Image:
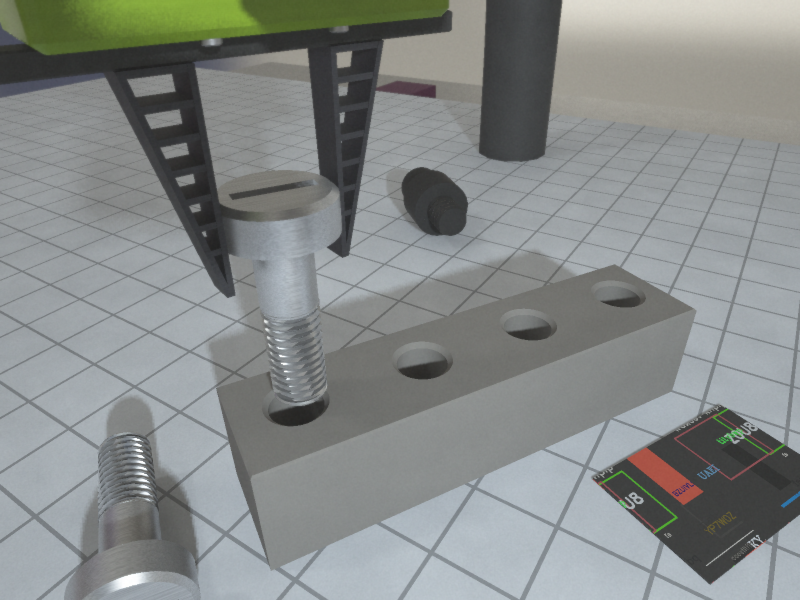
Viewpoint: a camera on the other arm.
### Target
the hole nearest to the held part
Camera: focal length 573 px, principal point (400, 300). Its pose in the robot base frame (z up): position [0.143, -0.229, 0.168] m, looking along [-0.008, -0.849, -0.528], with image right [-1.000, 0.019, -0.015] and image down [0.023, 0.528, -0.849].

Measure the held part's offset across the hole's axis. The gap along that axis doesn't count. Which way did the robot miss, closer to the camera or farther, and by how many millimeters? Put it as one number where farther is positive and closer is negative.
+1 mm

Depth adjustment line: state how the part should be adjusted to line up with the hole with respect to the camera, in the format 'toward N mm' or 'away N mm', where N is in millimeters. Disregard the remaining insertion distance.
toward 1 mm

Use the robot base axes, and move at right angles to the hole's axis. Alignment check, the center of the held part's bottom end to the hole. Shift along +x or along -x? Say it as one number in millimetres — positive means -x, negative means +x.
-2

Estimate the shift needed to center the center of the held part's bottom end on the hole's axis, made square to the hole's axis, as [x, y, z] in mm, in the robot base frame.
[2.1, 1.7, 0.0]

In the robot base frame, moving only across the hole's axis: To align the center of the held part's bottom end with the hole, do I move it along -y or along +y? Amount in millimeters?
+y, 2 mm

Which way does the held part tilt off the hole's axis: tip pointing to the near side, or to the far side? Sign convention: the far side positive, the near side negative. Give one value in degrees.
0

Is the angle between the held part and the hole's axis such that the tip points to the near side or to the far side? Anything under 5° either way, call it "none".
none

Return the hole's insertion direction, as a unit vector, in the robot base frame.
[0.00, 0.00, -1.00]

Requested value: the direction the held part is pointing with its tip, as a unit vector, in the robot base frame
[0.01, 0.00, -1.00]

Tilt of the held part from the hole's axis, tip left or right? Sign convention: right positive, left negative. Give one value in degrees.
0

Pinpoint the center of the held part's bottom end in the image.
(300, 389)

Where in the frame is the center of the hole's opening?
(295, 402)

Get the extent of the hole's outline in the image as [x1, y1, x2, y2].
[267, 384, 324, 422]

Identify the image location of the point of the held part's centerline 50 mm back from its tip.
(284, 268)

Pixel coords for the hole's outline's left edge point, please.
(267, 407)

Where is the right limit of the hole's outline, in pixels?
(323, 397)

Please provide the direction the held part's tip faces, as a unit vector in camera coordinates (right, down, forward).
[0.01, 0.85, 0.53]

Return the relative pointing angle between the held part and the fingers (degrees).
0°

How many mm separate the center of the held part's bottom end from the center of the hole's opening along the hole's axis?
5 mm

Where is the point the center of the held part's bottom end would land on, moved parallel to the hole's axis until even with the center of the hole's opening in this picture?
(302, 399)
